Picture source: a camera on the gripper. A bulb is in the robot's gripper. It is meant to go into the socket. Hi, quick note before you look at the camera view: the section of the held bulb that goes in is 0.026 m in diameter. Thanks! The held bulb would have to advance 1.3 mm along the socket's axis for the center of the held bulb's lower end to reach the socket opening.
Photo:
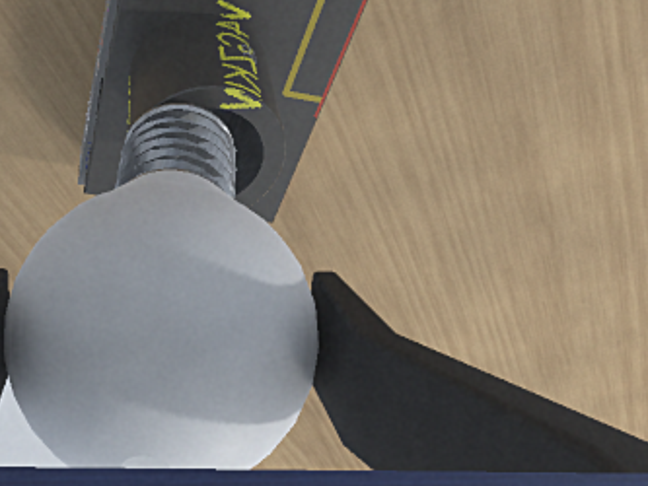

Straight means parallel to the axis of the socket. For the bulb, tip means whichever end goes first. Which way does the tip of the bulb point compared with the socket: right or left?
Right
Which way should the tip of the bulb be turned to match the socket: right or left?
Left
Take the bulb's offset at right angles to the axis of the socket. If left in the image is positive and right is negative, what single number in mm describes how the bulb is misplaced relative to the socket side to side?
+6.0 mm
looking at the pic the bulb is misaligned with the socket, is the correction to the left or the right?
to the right
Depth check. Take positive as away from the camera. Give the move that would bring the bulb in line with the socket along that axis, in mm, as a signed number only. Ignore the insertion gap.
+4.1
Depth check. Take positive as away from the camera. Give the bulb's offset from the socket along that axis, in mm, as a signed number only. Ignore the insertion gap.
-4.1
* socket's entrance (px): (206, 158)
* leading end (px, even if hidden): (179, 149)
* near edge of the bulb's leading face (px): (174, 104)
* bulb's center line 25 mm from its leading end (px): (172, 219)
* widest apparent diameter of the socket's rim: 115 px
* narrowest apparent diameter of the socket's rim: 95 px
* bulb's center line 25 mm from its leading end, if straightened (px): (184, 219)
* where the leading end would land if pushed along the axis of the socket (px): (179, 146)
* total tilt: 6 degrees
